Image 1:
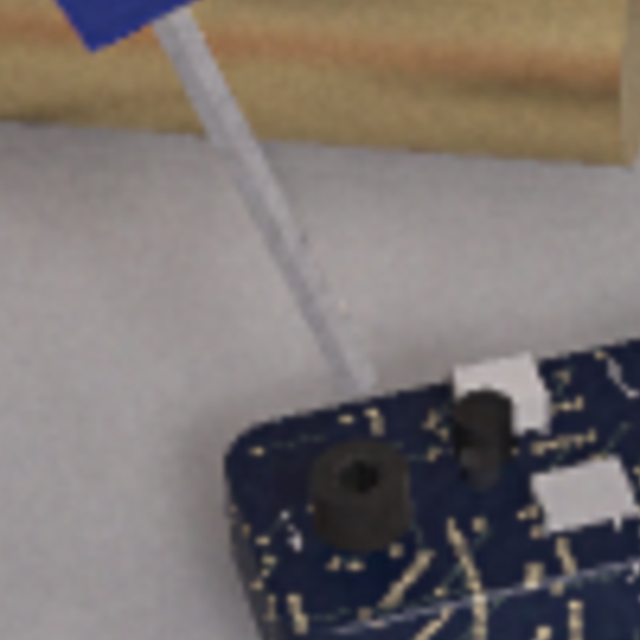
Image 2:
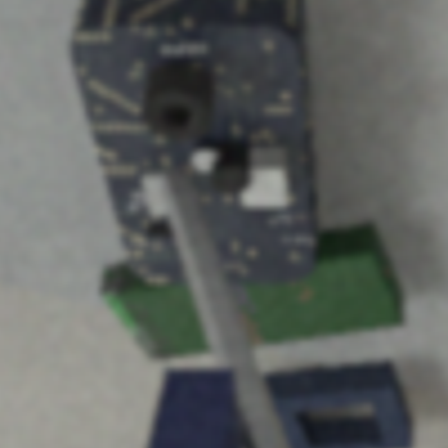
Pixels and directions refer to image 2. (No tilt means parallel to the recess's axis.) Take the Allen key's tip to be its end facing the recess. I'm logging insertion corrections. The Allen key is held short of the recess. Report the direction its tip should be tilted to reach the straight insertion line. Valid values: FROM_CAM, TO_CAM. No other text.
TO_CAM

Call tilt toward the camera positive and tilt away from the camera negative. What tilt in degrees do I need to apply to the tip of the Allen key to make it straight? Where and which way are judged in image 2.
+22°

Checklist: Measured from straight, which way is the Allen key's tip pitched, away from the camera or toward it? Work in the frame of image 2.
The tip is pitched 22° away from the camera.

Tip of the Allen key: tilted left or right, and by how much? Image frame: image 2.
Left by 13°
